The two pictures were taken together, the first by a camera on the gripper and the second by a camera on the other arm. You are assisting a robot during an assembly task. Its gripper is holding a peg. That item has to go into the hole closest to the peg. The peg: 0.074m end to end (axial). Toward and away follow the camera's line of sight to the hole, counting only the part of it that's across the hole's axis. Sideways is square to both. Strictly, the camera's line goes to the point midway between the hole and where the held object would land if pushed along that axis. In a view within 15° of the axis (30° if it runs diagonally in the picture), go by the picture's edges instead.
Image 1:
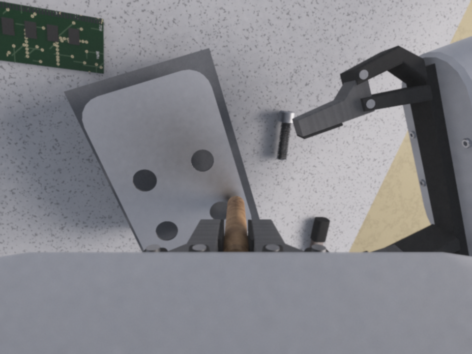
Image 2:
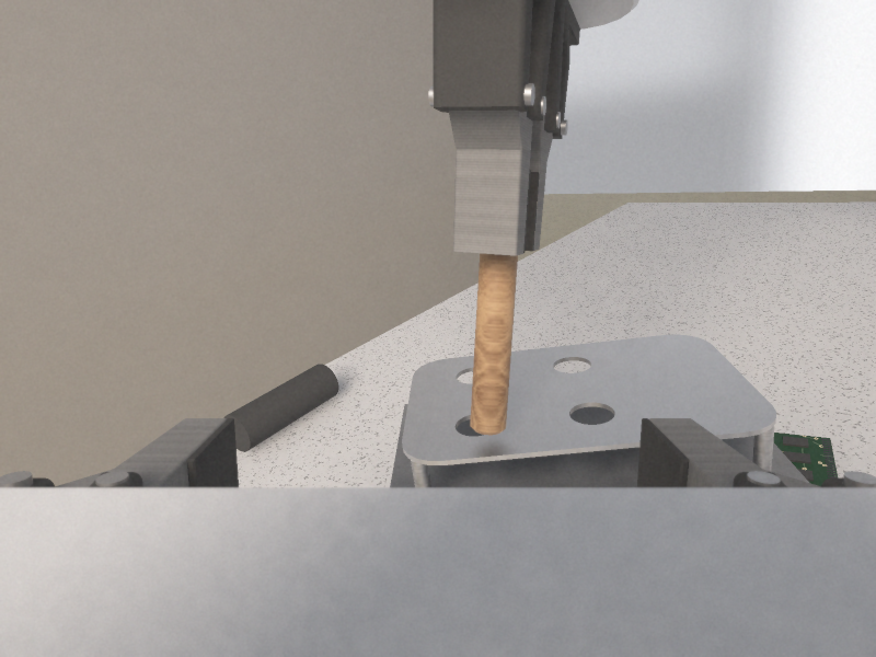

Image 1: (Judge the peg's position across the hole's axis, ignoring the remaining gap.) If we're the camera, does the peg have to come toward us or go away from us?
away from us

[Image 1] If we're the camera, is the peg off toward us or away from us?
toward us

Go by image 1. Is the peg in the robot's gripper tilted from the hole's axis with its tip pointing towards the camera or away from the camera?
away

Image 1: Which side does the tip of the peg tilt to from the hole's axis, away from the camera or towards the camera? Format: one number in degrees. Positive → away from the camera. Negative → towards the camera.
11

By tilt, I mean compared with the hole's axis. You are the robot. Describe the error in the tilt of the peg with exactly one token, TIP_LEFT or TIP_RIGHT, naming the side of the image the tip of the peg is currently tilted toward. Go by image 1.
TIP_RIGHT

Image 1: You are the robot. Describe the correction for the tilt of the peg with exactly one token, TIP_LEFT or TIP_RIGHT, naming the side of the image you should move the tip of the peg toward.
TIP_LEFT

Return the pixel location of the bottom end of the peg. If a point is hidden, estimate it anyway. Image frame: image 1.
(236, 203)

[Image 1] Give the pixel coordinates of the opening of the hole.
(220, 211)

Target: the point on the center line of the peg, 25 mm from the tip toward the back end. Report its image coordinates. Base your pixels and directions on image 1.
(236, 216)

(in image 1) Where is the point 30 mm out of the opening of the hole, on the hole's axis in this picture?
(229, 233)

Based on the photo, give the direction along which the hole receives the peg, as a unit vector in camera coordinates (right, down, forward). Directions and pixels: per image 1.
[-0.21, -0.30, 0.93]

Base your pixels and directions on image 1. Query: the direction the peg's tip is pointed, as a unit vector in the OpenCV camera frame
[0.00, -0.20, 0.98]

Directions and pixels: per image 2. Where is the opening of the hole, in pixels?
(476, 424)

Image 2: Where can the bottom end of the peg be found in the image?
(487, 429)

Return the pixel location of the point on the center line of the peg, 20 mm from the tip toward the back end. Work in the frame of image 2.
(491, 365)

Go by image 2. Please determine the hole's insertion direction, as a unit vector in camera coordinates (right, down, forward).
[0.13, 0.93, 0.36]

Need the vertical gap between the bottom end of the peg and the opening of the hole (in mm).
4.3 mm

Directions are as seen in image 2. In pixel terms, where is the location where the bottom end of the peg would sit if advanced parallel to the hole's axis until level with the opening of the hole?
(489, 442)

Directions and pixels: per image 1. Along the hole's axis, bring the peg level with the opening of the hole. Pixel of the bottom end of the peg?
(234, 201)

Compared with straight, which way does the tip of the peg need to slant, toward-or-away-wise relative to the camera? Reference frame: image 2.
Away from the camera

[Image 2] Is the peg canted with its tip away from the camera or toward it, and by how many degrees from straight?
Tip toward the camera, 10°
